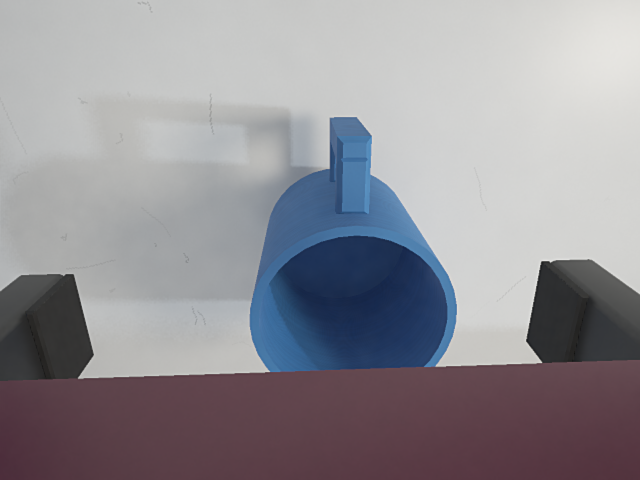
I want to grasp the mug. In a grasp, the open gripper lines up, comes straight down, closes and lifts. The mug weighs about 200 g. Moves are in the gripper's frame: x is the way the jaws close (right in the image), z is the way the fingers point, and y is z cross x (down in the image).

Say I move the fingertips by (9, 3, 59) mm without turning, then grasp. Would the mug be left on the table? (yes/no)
yes

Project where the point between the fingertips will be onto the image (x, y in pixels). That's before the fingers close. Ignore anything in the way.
(334, 229)

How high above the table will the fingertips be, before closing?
73 mm
